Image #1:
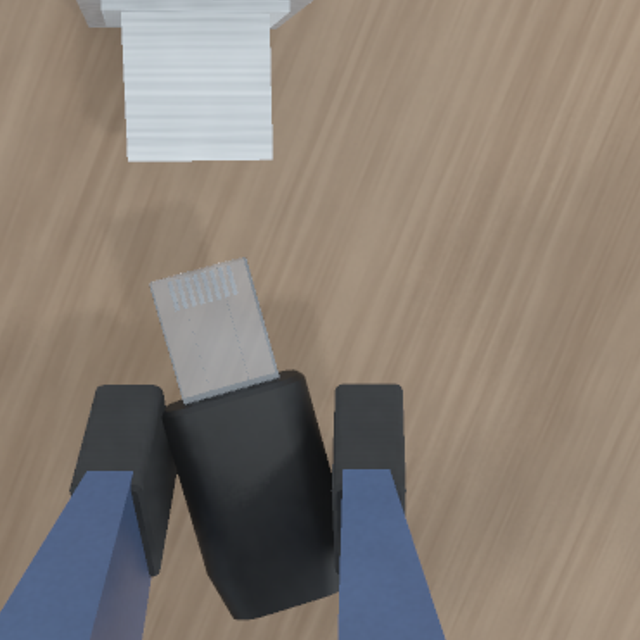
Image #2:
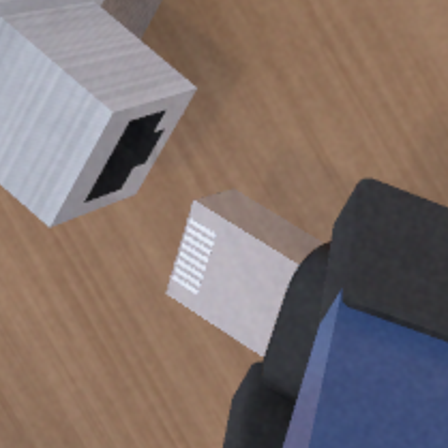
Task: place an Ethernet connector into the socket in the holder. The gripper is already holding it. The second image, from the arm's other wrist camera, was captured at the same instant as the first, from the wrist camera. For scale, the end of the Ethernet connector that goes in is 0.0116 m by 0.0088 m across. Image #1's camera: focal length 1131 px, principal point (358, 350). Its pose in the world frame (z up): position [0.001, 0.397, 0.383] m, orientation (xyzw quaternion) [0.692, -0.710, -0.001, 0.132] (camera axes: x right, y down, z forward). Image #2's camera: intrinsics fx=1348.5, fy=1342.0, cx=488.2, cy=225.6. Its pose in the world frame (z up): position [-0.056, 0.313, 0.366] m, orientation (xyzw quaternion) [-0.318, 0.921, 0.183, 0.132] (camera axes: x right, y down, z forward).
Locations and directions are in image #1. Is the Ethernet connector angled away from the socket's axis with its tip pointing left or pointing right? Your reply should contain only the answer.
left
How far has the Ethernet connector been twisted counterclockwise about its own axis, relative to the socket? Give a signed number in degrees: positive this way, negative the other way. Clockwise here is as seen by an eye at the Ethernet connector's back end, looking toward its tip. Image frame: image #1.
1
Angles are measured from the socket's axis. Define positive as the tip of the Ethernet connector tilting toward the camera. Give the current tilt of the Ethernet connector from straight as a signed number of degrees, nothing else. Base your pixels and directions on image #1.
-6
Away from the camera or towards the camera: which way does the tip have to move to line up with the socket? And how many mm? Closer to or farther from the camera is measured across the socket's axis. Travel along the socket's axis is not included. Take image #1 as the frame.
away, 2 mm
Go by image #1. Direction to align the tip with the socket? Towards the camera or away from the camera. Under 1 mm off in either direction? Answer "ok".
away
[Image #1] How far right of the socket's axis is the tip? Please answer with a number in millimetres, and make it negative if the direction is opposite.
-1
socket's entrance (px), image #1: (197, 159)
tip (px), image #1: (197, 269)
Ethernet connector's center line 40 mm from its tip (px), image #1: (286, 584)
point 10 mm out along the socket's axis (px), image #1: (200, 243)
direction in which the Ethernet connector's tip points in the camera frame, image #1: [-0.26, -0.96, -0.11]
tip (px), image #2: (198, 239)
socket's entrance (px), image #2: (125, 156)
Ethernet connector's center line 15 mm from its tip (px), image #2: (307, 308)
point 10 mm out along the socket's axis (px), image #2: (192, 213)
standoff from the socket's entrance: 13 mm
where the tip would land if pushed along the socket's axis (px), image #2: (110, 164)
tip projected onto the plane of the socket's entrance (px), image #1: (193, 159)
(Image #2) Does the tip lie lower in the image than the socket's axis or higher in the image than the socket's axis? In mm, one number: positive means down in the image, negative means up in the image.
2
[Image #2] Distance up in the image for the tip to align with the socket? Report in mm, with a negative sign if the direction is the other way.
2
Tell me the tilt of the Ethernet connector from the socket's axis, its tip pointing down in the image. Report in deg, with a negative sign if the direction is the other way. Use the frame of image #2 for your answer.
8
